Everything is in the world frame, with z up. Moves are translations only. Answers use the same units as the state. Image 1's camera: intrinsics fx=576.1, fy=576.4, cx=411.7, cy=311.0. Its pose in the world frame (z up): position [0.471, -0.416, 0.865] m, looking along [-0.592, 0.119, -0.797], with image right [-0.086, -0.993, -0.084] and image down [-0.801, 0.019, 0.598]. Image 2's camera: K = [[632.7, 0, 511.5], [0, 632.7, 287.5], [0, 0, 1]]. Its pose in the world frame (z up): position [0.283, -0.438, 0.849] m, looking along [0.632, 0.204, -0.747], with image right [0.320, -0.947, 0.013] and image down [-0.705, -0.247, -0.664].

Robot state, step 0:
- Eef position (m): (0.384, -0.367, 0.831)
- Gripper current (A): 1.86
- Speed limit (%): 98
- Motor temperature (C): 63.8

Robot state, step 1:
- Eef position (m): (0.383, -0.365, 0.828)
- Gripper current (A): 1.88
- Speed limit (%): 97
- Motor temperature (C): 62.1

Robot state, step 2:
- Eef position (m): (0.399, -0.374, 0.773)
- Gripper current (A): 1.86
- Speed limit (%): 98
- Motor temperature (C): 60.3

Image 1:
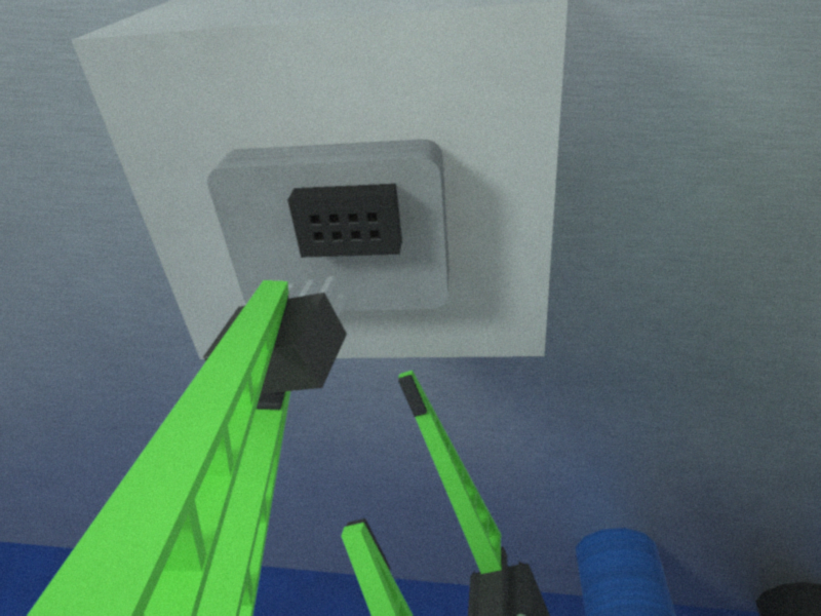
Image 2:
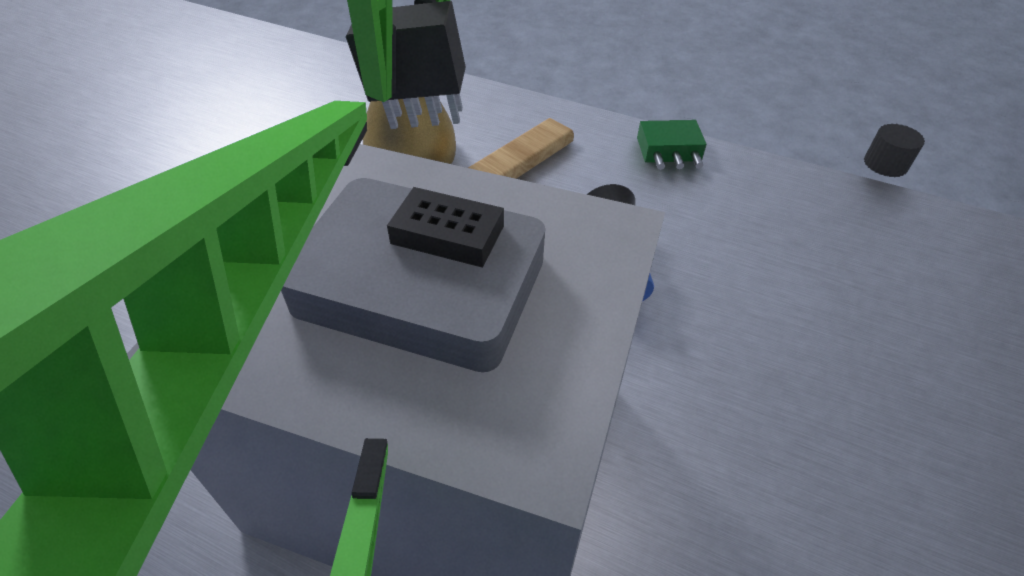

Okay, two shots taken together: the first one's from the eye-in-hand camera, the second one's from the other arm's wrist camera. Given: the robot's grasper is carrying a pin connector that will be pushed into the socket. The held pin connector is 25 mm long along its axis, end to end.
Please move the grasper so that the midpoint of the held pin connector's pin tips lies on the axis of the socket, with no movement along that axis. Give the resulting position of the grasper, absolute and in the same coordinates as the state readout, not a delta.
(0.399, -0.377, 0.773)
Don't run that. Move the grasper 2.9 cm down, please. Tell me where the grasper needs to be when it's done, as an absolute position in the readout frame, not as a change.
(0.399, -0.374, 0.744)
